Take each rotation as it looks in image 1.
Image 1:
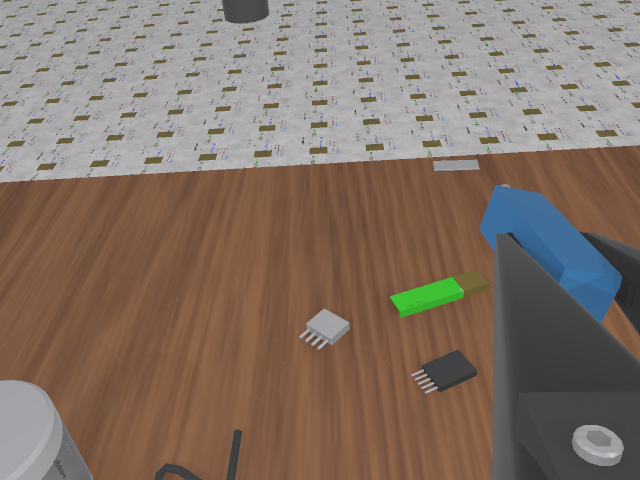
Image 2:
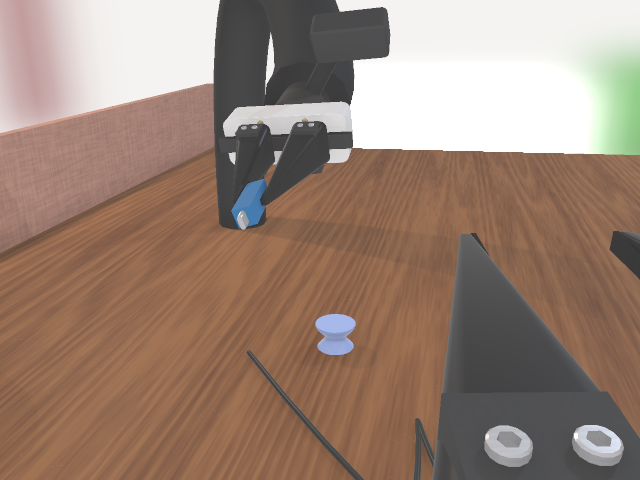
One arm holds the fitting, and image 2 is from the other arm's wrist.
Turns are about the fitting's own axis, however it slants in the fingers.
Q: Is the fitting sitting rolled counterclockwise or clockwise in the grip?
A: clockwise

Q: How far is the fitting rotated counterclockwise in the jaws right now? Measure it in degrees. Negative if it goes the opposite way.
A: -13
